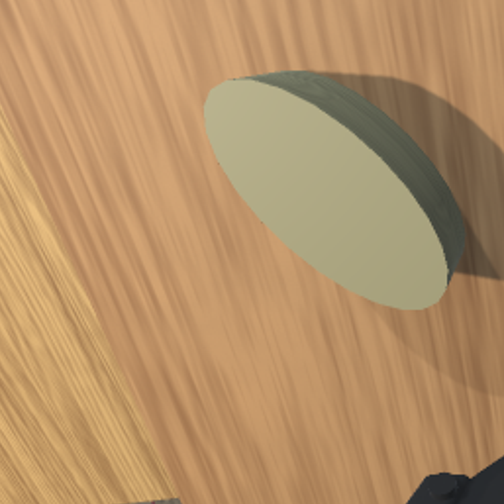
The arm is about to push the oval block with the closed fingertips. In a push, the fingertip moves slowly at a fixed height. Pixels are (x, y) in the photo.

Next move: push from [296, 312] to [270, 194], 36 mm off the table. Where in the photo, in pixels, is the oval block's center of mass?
[352, 188]

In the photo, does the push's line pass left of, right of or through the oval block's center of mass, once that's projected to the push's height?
Left of it

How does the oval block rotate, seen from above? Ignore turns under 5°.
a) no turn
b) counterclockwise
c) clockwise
c
